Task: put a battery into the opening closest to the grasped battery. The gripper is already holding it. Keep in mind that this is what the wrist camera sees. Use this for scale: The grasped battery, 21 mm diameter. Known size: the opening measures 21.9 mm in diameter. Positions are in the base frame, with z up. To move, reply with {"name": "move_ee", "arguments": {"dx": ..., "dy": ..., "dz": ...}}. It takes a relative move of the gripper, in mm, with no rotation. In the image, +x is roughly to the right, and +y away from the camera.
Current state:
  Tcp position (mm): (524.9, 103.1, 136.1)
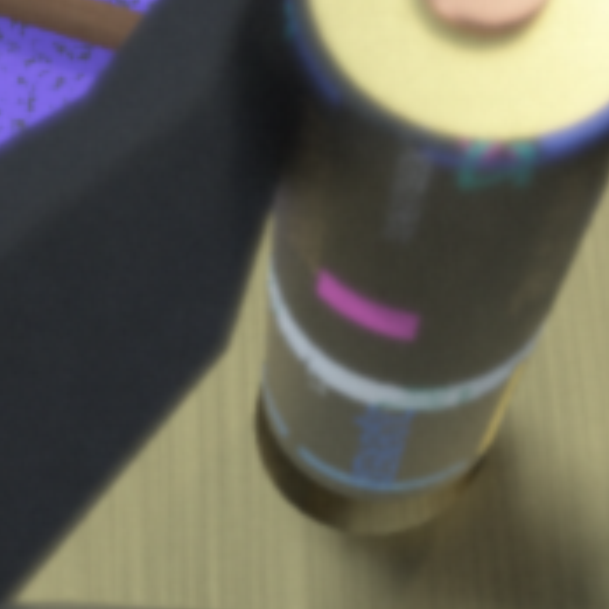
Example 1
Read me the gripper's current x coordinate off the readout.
524.9
